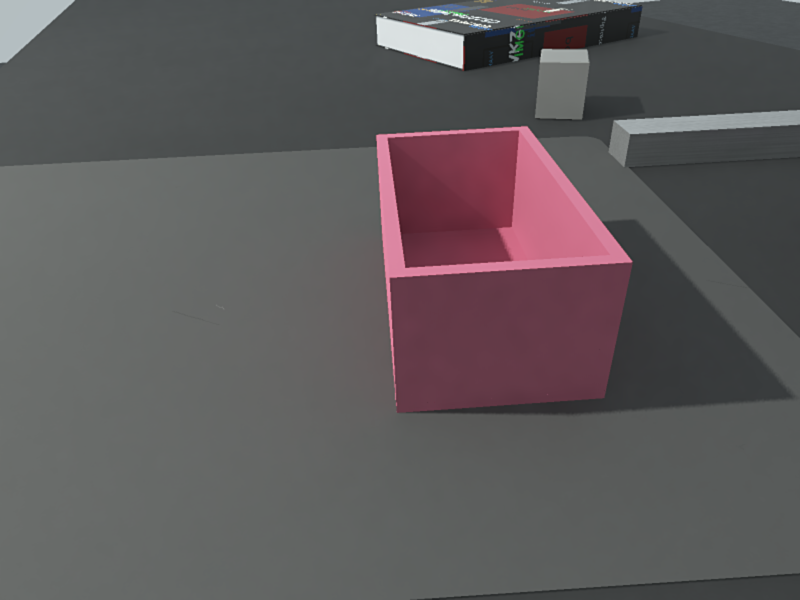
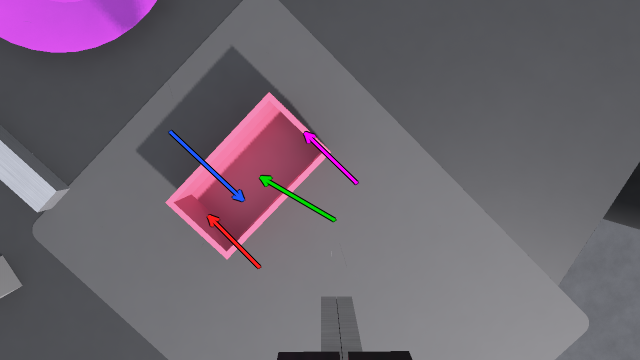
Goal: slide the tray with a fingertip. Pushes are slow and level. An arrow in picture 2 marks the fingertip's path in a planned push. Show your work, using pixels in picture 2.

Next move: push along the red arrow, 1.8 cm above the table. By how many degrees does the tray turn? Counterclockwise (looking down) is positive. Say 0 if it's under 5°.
Center of mass: (253, 174)
Path: (258, 266) to (209, 216)
Looking along the push, its line passes 4.7 cm left of the center of mass.
Pushing on the left turns it clockwise.
Answer: -31
